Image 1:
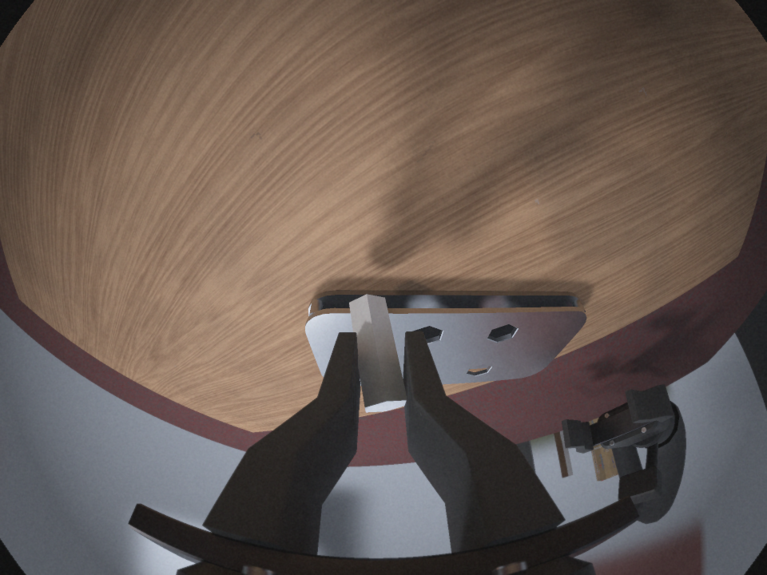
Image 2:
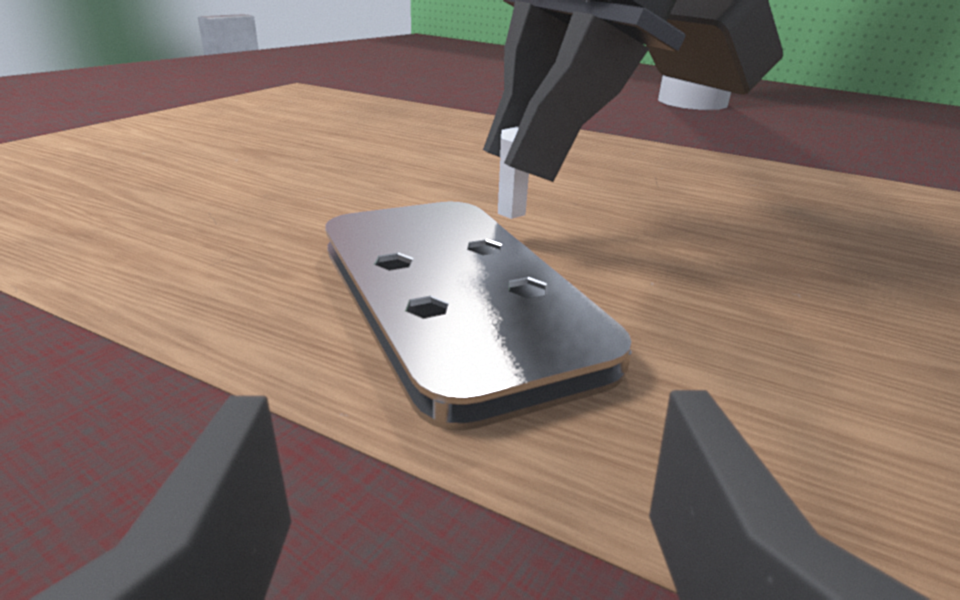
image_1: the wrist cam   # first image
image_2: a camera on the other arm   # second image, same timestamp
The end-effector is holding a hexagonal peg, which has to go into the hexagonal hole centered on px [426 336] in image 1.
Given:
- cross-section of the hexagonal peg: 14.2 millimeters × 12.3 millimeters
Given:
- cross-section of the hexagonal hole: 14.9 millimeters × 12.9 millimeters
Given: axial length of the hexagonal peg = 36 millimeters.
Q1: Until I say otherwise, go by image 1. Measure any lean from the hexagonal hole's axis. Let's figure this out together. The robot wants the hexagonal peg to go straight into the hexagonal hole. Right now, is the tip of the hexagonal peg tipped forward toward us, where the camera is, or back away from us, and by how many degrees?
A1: Forward toward us, 7.0 degrees.

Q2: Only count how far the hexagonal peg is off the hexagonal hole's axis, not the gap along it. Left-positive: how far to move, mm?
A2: -22.2 mm

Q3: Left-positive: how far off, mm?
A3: 22.2 mm

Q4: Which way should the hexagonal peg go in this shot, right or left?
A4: It should go right.

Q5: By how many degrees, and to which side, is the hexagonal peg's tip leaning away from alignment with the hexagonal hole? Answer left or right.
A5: 9.1 degrees, left

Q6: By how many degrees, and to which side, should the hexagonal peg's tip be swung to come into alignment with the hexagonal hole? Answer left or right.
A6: 9.1 degrees, right

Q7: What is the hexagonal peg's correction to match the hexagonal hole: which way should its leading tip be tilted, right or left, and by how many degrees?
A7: Right, 9.1 degrees

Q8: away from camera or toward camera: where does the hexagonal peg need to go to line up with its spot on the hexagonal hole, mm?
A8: away from camera, 27.5 mm

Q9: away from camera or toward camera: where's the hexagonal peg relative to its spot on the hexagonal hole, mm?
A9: toward camera, 27.5 mm

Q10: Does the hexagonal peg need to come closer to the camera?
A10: No.
